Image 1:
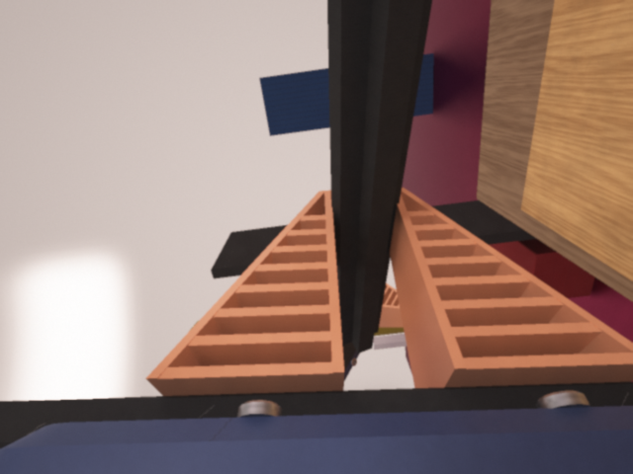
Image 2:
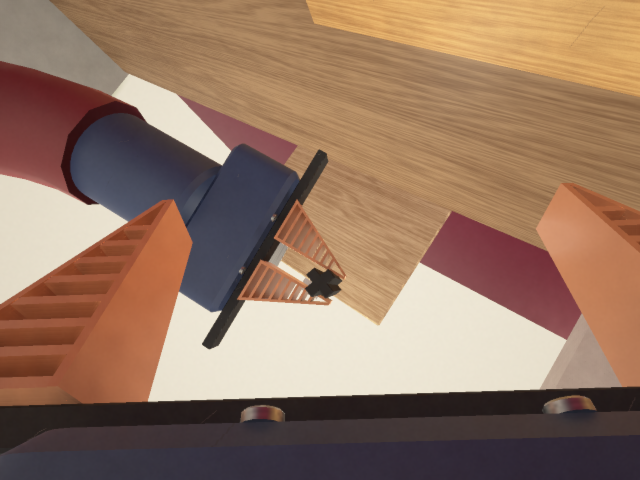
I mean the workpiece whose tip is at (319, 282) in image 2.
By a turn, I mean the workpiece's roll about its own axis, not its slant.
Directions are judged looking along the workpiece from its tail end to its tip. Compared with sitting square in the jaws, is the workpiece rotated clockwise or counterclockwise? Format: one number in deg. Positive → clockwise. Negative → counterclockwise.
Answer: -20
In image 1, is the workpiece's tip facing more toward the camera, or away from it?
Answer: Away
